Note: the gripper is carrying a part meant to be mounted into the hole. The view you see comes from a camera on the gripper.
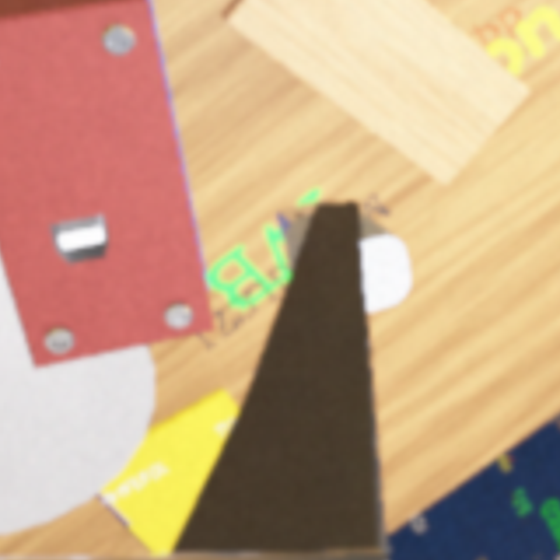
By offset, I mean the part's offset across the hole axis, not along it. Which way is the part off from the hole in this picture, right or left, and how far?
Right, 34.2 mm
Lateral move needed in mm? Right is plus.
-34.2 mm
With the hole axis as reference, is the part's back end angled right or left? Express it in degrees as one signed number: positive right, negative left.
8
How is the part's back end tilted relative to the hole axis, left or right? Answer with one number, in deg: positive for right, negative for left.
8
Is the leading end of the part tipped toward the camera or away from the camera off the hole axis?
Away
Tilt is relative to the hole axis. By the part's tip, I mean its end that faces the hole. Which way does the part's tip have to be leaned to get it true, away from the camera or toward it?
Toward
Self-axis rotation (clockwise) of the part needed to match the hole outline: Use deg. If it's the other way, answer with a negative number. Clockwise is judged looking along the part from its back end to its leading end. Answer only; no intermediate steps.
0
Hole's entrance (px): (81, 240)
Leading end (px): (303, 226)
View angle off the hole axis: 29°
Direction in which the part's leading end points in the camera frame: [-0.36, -0.23, 0.90]
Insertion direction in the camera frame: [-0.26, -0.48, 0.84]
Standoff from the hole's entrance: 9.8 mm
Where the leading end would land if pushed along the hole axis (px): (292, 198)
